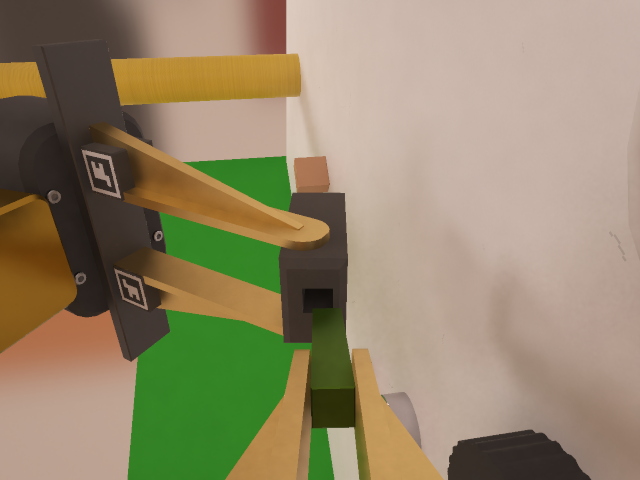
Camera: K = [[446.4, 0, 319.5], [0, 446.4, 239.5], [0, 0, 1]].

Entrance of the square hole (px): (317, 301)
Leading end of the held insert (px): (327, 321)
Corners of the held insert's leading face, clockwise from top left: (312, 308), (341, 307), (341, 334), (313, 335)
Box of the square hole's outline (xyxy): [302, 288, 333, 313]
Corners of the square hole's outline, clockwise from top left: (302, 288), (333, 288), (332, 313), (302, 312)
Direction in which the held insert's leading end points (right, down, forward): [-0.01, -0.15, 0.99]
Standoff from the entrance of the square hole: 4.9 mm
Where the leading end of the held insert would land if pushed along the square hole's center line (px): (327, 310)
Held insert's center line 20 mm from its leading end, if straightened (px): (325, 376)
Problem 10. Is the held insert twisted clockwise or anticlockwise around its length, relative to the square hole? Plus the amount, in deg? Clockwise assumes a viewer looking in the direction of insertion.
Anticlockwise, 1 deg
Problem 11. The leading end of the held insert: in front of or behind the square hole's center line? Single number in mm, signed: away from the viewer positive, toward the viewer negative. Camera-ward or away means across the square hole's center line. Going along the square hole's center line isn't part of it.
3.2
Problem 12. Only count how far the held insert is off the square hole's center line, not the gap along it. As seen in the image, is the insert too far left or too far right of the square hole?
Too far right
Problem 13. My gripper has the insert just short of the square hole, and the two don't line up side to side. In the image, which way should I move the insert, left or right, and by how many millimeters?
Left, 2.9 mm
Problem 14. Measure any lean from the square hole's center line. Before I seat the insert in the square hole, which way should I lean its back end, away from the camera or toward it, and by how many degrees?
Away from the camera, by 20 degrees.
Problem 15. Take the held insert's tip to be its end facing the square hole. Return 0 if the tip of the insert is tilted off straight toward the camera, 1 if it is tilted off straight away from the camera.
1
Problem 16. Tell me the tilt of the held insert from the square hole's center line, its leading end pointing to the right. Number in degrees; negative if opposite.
-1
